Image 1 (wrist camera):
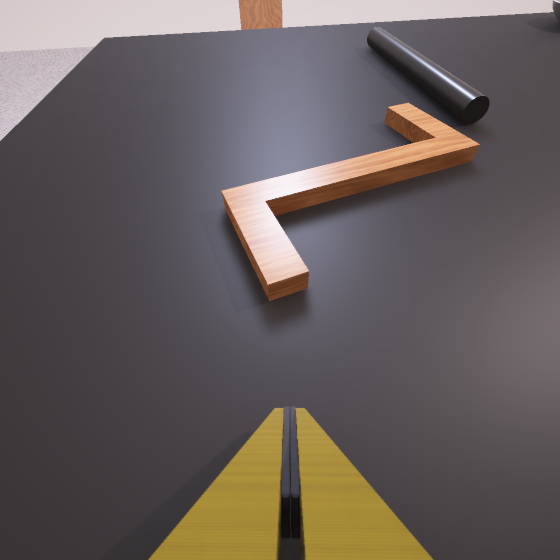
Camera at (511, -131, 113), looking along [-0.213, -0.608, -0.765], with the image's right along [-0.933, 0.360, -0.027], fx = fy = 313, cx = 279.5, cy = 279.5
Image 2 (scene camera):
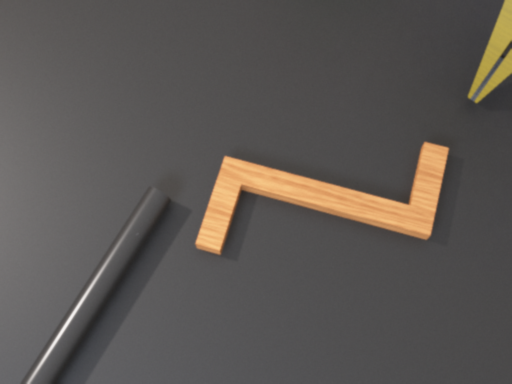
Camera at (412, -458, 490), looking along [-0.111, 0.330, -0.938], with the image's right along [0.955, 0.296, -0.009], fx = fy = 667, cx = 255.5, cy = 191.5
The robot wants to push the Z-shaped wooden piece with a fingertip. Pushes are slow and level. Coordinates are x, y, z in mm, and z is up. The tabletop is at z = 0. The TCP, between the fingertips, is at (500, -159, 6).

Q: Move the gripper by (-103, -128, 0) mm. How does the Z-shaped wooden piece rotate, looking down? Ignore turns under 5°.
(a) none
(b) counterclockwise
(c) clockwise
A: a
